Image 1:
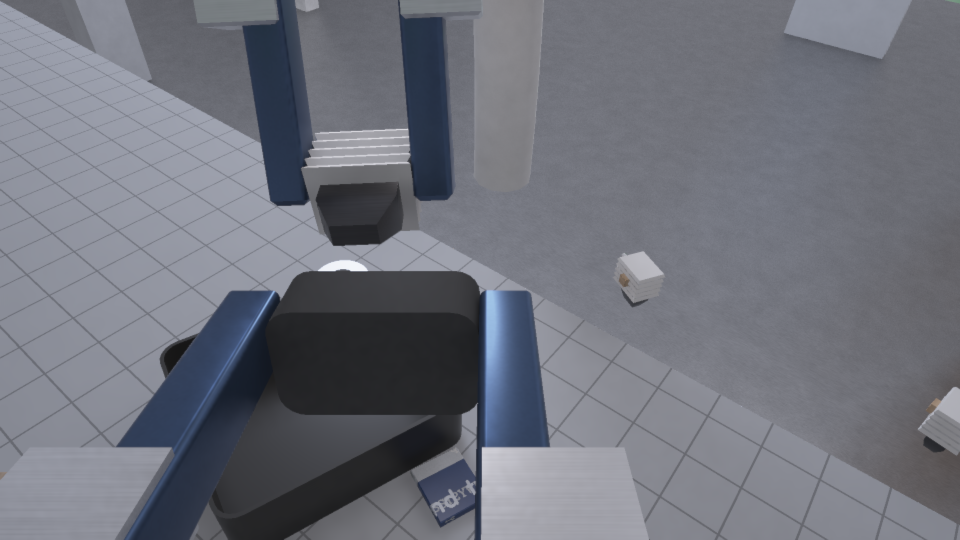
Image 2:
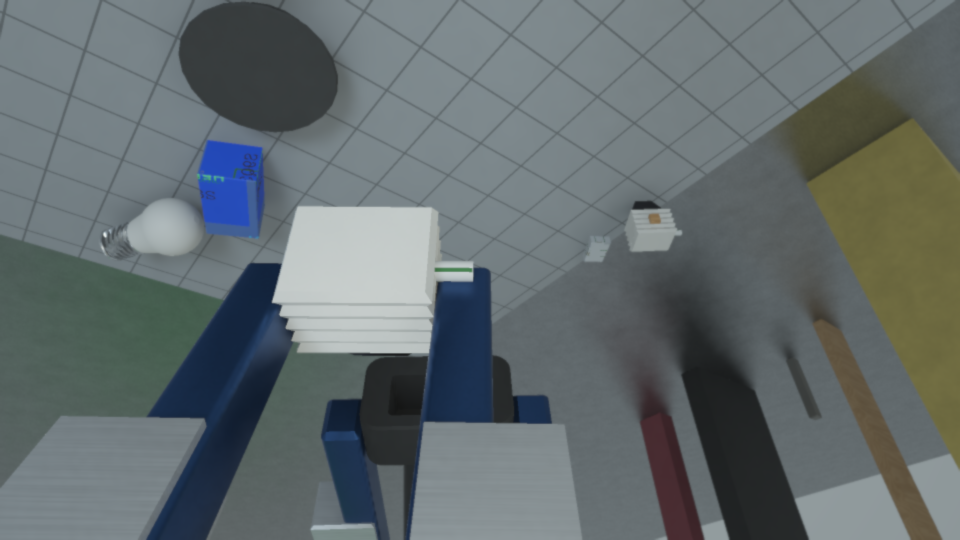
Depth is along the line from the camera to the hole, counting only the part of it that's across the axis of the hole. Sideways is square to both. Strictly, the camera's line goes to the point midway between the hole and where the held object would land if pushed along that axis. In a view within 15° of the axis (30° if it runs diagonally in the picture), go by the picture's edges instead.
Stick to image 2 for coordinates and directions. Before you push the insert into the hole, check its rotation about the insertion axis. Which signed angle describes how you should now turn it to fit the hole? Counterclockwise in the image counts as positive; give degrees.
+2°
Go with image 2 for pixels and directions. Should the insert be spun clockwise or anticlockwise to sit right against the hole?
anticlockwise
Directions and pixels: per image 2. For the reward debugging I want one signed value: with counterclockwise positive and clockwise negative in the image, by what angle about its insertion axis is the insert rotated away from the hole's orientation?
-2°
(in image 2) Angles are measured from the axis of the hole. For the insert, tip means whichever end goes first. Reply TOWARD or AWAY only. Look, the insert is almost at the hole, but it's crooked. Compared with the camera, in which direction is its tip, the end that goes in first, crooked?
AWAY
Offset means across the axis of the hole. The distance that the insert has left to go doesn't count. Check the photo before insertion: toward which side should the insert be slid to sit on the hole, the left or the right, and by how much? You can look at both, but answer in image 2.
The right, 13 mm
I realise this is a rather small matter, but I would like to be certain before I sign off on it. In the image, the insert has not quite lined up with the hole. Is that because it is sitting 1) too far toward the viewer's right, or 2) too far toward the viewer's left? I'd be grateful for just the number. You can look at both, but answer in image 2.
2
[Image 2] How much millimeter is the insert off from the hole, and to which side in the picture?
13 mm to the left
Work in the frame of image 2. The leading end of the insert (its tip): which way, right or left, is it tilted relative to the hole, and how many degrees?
Right, 3°
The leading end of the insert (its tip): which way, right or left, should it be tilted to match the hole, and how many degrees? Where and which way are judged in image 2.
Left, 3°
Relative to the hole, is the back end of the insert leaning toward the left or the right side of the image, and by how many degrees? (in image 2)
Toward the left side, 3 degrees
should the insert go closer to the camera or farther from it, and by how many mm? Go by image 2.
farther from the camera, 5 mm
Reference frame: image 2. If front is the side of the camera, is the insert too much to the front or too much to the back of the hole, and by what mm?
Too much to the front, 5 mm.
